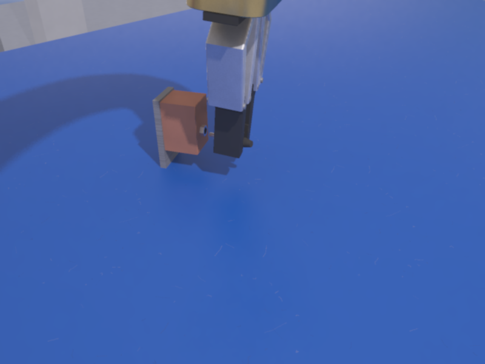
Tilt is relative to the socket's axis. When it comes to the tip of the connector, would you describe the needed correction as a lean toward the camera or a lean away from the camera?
Toward
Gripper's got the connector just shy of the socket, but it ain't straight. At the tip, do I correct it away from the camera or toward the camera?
Toward
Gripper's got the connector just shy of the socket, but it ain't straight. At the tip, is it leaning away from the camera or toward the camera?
Away
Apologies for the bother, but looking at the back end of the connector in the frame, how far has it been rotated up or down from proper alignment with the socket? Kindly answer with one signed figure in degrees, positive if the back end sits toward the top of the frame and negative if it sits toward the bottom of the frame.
-5°
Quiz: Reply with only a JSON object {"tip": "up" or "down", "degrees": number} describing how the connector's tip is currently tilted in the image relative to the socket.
{"tip": "up", "degrees": 5}
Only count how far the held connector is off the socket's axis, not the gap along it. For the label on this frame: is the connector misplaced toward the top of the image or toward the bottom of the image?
Bottom
